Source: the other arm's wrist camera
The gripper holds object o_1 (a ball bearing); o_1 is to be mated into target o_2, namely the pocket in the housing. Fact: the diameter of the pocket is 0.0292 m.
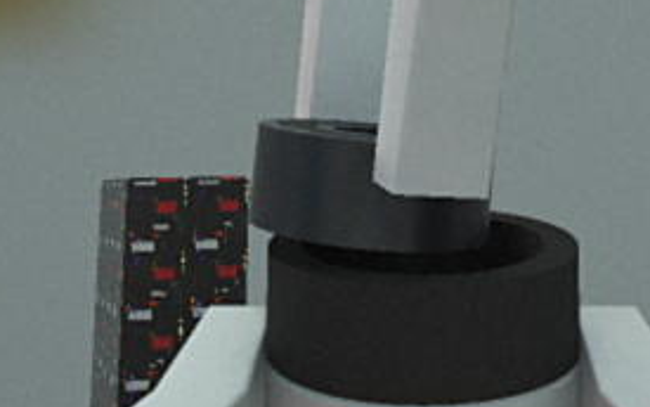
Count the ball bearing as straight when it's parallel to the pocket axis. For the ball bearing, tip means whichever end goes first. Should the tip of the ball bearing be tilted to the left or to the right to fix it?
The tip should be tilted to the right.
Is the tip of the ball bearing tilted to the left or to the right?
The tip is tilted to the left.
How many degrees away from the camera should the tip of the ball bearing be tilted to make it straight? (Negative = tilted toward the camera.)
5°
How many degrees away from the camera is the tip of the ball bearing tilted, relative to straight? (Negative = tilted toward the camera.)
-5°
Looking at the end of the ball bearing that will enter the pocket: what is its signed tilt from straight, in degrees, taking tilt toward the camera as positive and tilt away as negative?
5°
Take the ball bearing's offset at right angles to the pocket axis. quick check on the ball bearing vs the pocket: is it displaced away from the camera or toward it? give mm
toward the camera, 2 mm
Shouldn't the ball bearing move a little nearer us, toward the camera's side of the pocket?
No
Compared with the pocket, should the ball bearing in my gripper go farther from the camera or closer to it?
It should go farther from the camera.
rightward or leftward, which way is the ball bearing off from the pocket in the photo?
leftward
